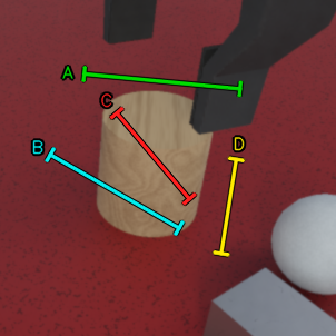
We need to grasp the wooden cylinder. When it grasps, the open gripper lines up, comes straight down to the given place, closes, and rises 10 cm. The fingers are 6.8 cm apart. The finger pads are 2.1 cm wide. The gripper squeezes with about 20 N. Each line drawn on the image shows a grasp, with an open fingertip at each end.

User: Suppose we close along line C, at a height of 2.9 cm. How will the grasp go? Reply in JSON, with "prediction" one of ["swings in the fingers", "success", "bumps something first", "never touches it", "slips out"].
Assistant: {"prediction": "success"}
